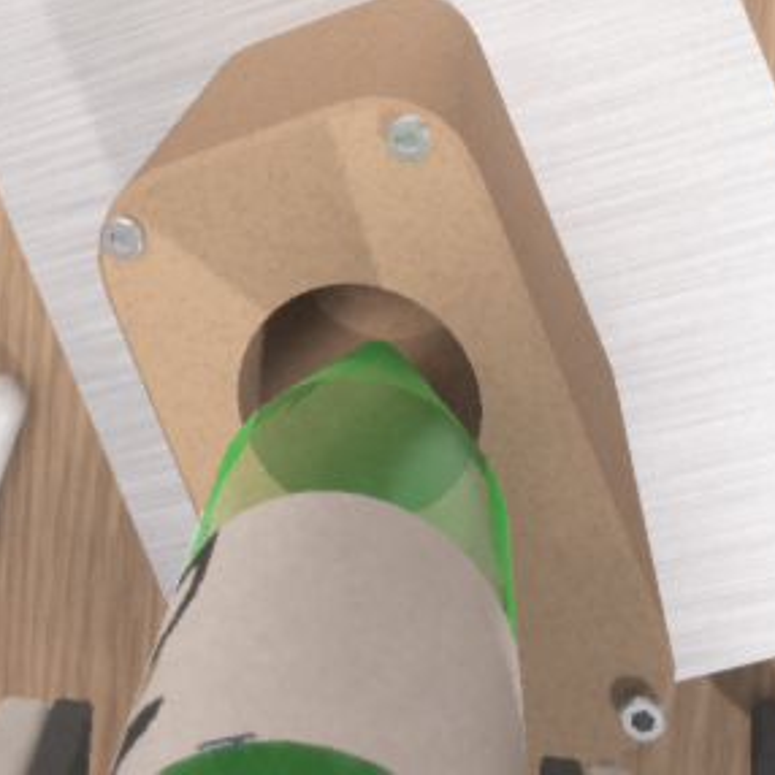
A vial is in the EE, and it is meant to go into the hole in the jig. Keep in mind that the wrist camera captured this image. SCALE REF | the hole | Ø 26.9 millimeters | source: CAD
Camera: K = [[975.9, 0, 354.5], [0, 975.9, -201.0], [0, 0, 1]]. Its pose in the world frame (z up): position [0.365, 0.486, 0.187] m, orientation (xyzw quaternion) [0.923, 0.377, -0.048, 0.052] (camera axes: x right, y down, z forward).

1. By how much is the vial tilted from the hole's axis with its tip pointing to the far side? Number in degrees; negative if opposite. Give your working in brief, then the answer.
Tip at (378, 369)
30 mm back along its center line: (347, 596)
If it were straight, that would be at (338, 616)
The difference has a component of 20.8 px to the near side
At about 12.04 px/mm, that's 20.8 / 12.04 = 1.7 mm
Its back end leans asin(1.7 / 30) = 3° that way, so its tip points to the far side
=> 3

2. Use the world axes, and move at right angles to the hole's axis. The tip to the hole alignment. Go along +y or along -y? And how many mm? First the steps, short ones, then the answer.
Move right ≈ -1.6 mm, along [0.82, 0.57, 0.00]
Move to the far side ≈ 4.6 mm, along [0.57, -0.82, 0.00]
y: -1.6 × 0.57 + 4.6 × -0.82 = -4.7 mm
=> 4.7 mm -y

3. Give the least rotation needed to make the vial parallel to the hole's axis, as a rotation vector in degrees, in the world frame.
[3, 1, 0]

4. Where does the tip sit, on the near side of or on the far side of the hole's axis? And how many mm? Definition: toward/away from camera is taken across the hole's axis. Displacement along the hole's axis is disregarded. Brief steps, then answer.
Tip at (378, 369), hole at (357, 403)
Gap along the axis ≈ 0.3 mm
Pushed straight in, it lands at (378, 367)
Its miss has a component of 40.1 px to the near side
Scale that way ≈ 8.75 px/mm
Offset = 40.1 / 8.75 = 4.6 mm
=> 4.6 mm to the near side

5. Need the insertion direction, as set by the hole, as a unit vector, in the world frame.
[0.00, 0.00, -1.00]

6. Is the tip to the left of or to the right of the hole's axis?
right

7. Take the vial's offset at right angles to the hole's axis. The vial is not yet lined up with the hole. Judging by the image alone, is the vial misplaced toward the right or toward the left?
Toward the right

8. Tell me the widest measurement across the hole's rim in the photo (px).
252

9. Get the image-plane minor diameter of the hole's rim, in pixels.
228

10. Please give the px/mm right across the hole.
9.3

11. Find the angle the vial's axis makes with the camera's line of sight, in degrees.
31

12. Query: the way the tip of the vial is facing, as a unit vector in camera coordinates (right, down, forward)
[0.10, -0.01, 0.99]

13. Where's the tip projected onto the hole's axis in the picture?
(357, 405)
